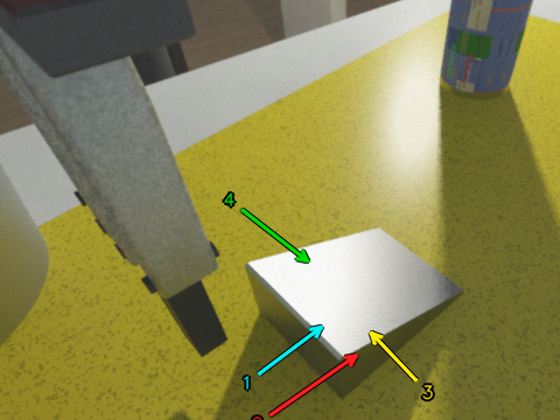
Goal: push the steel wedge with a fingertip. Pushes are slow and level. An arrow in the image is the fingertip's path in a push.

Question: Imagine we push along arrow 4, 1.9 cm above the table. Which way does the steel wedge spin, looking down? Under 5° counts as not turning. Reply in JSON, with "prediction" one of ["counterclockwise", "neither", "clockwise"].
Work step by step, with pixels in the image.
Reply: The push goes from [242, 210] to [307, 260].
In the image, it goes mostly right.
The center of mass is at [345, 301]. Projected to the push's height, it's at [345, 289].
The push's line passes through the center of mass.
Pushing right, through the center of mass, slides it with almost no turn.
Answer: {"prediction": "neither"}
